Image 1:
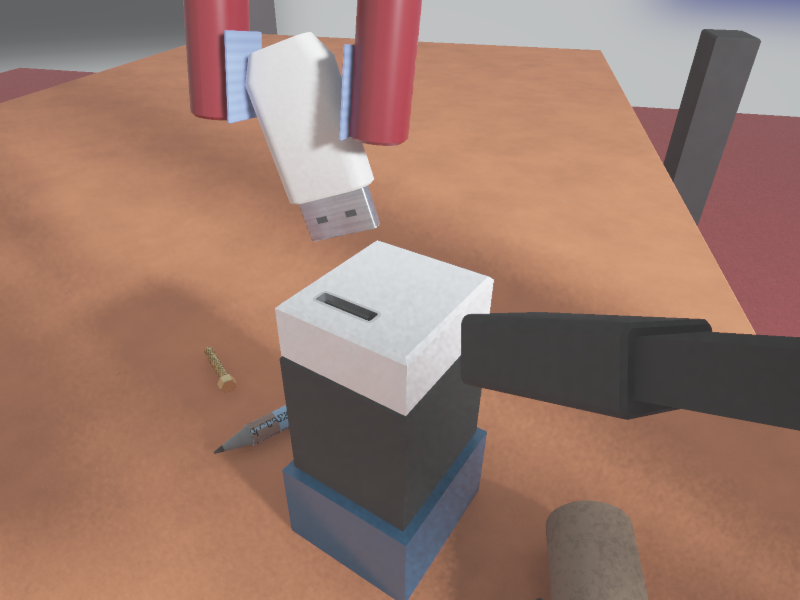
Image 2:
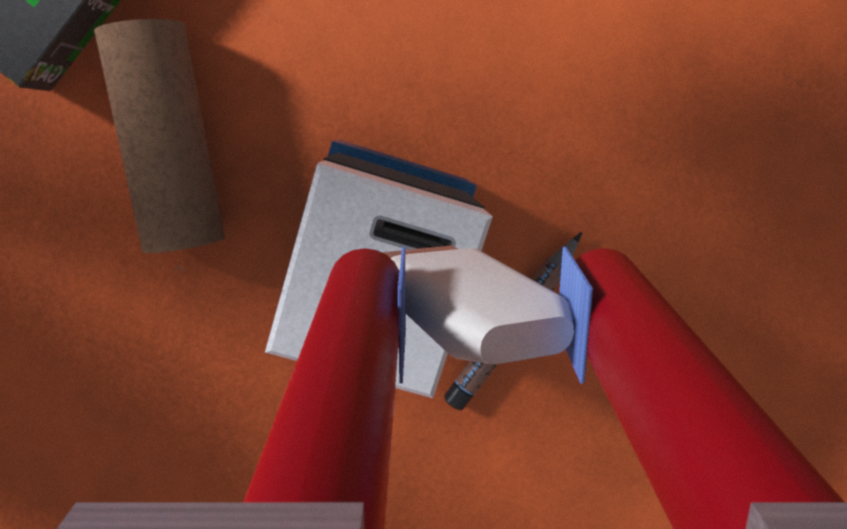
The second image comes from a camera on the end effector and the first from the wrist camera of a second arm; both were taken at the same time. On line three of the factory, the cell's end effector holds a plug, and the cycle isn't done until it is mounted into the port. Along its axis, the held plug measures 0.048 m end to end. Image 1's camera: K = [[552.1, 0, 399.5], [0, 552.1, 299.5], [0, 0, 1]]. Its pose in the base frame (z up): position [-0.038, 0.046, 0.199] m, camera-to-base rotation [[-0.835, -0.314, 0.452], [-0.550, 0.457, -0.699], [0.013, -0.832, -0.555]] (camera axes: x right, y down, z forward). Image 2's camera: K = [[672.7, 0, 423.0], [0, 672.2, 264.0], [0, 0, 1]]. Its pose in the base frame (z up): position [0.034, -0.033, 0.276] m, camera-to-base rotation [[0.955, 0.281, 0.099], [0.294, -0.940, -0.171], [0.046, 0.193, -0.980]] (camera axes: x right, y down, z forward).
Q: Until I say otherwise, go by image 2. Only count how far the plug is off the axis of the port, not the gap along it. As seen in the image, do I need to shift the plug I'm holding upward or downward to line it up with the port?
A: upward
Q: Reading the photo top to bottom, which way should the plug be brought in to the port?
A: Toward the top
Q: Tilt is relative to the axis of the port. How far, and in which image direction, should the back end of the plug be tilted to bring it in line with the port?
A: 20° to the left
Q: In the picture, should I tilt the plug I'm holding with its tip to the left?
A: No
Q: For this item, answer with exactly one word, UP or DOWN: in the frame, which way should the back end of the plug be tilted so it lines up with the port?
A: UP
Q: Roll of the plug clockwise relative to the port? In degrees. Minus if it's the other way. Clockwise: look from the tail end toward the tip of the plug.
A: -17
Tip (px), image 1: [345, 232]
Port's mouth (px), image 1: [346, 306]
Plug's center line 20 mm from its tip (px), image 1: [320, 159]
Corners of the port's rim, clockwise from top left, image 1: [314, 299], [324, 292], [379, 313], [369, 321]
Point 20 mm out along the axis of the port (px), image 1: [343, 245]
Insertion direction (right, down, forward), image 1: [-0.01, 0.83, 0.55]
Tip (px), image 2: [413, 257]
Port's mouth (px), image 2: [412, 238]
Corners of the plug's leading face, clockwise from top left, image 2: [370, 252], [454, 245], [453, 262], [370, 271]
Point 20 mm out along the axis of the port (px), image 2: [415, 251]
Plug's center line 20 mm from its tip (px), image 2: [452, 285]
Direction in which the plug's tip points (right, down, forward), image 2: [-0.39, -0.28, 0.88]
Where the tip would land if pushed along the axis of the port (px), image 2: [410, 240]
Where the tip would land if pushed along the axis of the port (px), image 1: [349, 305]
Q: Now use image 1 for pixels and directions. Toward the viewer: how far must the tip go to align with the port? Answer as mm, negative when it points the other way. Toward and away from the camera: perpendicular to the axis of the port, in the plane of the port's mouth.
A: 0.4
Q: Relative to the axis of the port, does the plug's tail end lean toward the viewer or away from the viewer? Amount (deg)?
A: 14° away
